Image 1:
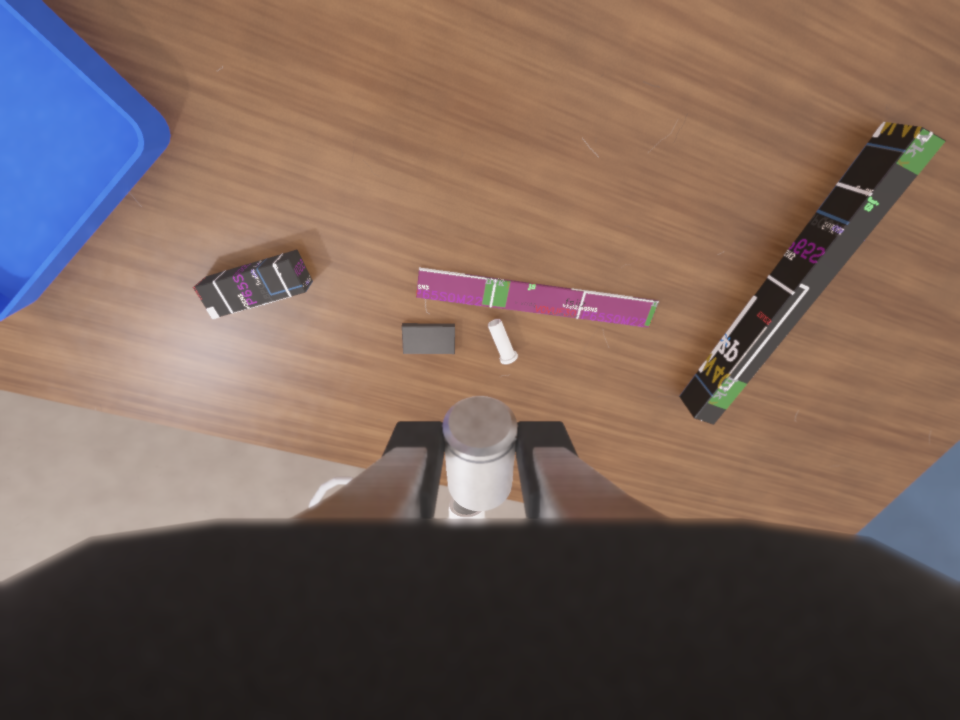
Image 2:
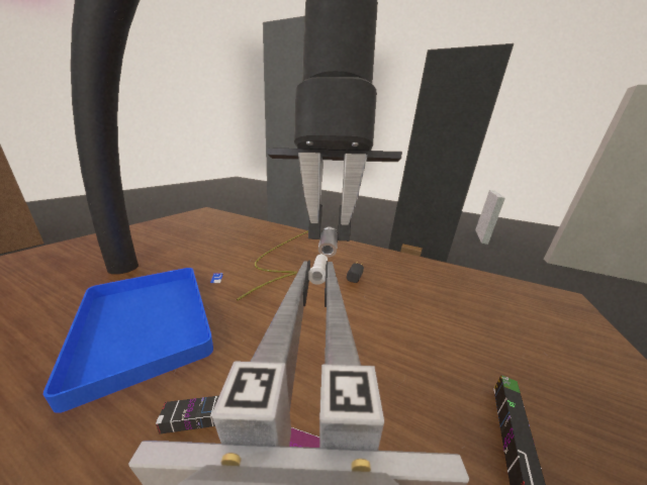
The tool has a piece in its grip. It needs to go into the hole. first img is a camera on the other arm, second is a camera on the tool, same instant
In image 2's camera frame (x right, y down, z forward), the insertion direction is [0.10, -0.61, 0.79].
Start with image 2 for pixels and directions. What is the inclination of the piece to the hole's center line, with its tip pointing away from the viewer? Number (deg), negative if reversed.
+20
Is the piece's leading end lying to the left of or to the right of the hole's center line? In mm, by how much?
3.4 mm left
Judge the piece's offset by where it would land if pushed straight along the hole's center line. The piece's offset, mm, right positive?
-3.4 mm
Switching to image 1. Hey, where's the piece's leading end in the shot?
(466, 504)
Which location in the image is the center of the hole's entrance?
(480, 481)
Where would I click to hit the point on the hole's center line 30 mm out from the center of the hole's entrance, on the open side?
(480, 534)
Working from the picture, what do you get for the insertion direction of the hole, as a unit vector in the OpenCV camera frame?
[0.00, -0.69, -0.73]
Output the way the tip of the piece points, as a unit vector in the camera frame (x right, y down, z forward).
[0.00, -0.90, -0.44]
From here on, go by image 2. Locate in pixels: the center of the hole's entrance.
(327, 250)
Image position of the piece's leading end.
(321, 259)
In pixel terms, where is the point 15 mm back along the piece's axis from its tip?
(319, 267)
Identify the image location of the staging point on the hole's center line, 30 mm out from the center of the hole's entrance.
(323, 276)
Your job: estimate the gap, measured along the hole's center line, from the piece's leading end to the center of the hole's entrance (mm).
12.1
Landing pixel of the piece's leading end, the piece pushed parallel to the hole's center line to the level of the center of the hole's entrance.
(323, 249)
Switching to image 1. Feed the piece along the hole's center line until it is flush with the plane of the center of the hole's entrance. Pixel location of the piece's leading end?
(465, 480)
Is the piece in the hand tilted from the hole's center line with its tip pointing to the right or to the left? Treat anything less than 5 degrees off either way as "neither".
neither
